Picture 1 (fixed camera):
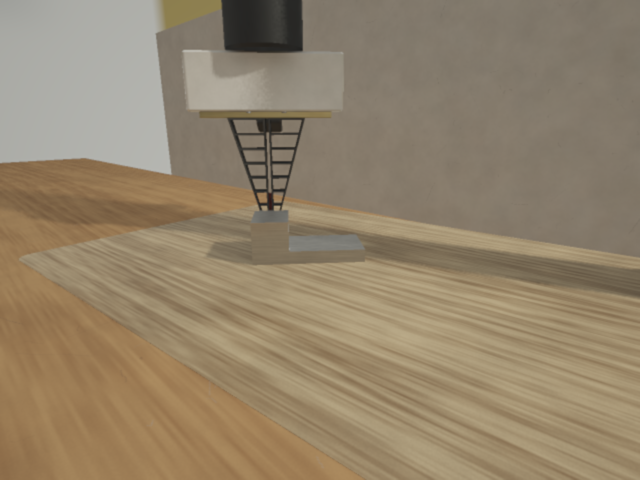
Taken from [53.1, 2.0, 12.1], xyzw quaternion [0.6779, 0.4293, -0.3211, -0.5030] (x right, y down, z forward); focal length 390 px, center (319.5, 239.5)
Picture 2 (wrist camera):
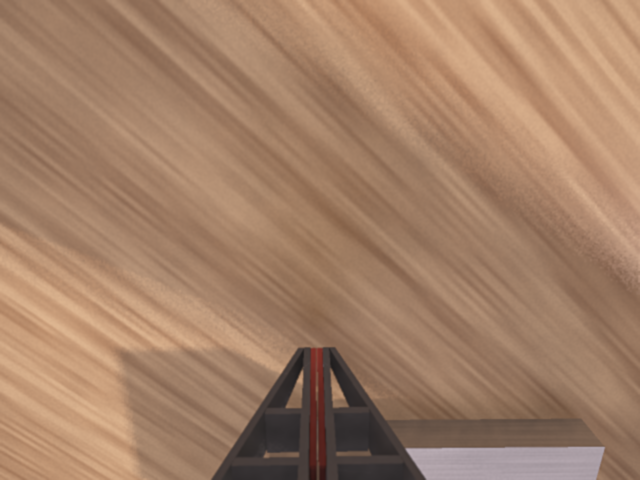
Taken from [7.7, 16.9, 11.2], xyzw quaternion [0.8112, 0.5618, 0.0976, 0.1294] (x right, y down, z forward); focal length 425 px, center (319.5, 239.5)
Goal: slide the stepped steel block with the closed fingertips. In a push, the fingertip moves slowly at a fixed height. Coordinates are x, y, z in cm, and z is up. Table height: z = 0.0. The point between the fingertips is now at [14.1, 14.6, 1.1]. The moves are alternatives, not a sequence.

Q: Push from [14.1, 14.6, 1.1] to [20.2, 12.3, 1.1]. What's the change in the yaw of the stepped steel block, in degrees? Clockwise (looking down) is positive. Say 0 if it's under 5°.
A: -28

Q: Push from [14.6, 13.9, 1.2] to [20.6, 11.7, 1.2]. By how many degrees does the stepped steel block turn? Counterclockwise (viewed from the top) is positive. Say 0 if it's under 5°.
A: 36

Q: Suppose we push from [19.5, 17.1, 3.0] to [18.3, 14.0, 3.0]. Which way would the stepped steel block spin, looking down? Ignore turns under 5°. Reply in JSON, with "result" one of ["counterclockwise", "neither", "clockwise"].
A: {"result": "counterclockwise"}

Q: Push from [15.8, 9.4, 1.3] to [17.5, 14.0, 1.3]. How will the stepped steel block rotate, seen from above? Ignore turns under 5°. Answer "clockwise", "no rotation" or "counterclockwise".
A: clockwise

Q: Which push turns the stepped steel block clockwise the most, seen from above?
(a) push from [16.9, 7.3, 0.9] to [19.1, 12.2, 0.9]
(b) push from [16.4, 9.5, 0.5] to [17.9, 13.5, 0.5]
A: (b)
